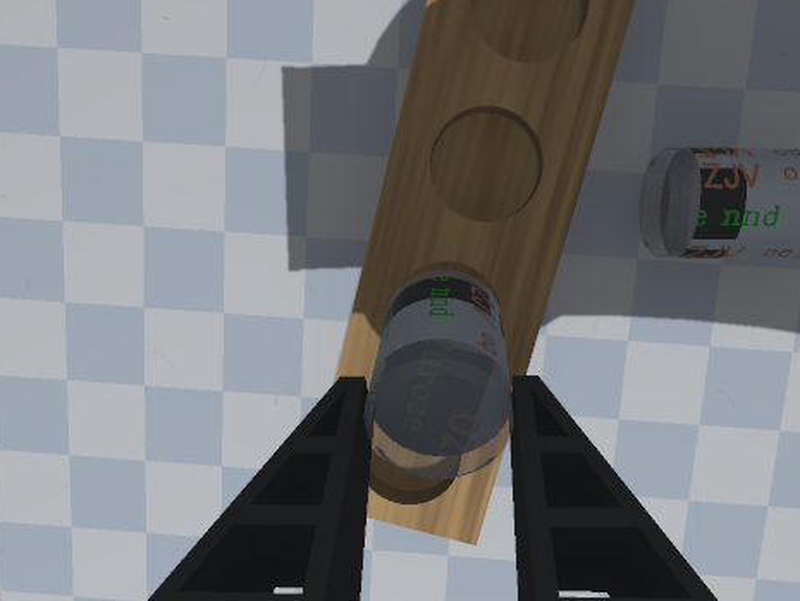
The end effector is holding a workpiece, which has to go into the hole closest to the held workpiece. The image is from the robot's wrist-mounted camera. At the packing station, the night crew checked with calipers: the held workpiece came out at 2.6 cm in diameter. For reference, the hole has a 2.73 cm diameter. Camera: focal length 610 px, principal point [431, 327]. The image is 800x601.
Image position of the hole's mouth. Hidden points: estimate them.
[445, 315]
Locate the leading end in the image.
[444, 318]
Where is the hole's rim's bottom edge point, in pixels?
[445, 368]
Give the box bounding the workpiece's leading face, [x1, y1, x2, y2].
[396, 274, 491, 358]
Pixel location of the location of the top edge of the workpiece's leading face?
[443, 274]
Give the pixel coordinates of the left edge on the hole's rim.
[391, 315]
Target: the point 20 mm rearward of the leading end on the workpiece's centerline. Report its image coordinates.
[441, 365]
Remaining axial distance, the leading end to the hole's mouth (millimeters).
Can't tell exactly from nearly end-on: roughly 8 to 24 mm. A look from the side would settle it.
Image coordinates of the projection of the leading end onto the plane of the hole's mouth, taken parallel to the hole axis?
[444, 310]
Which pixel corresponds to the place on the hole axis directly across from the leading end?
[445, 323]
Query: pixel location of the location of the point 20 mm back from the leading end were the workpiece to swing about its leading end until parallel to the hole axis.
[443, 332]
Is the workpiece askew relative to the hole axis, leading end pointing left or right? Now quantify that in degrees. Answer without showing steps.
1° right
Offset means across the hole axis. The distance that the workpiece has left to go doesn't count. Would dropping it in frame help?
Yes
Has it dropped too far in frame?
No
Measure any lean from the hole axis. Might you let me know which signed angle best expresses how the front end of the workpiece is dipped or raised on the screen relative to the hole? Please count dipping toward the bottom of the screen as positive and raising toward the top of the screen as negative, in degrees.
-20°
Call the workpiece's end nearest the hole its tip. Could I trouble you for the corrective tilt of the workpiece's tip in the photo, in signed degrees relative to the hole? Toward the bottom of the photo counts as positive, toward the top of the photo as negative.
+20°
